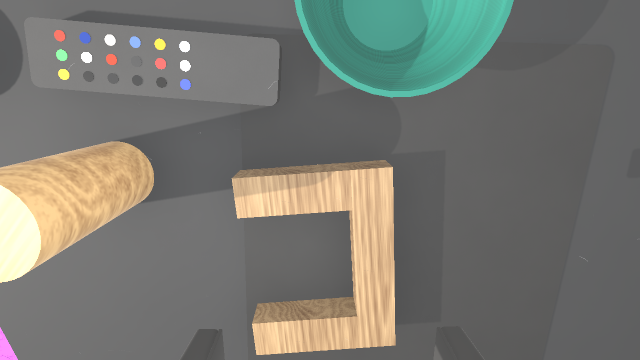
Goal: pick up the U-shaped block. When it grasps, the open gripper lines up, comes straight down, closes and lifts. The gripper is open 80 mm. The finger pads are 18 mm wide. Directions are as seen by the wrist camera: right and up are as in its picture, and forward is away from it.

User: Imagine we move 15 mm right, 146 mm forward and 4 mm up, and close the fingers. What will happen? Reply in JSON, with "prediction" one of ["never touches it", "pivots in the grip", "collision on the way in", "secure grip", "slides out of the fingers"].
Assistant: {"prediction": "secure grip"}

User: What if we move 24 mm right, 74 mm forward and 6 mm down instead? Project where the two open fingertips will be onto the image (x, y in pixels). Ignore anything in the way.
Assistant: (299, 296) and (432, 295)

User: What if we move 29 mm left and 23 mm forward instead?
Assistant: (174, 323) and (353, 321)

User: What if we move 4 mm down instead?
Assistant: (224, 358) and (434, 356)

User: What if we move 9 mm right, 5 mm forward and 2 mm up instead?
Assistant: (251, 337) and (453, 334)

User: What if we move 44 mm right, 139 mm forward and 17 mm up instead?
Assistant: (329, 239) and (429, 238)

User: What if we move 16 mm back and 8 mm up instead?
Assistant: (210, 351) and (451, 348)
